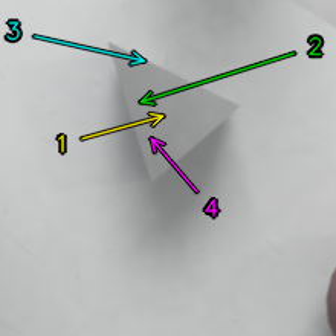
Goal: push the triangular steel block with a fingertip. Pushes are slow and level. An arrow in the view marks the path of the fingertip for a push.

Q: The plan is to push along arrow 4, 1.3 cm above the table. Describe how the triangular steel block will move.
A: It slides, and turns clockwise by about 35° (seen from above).
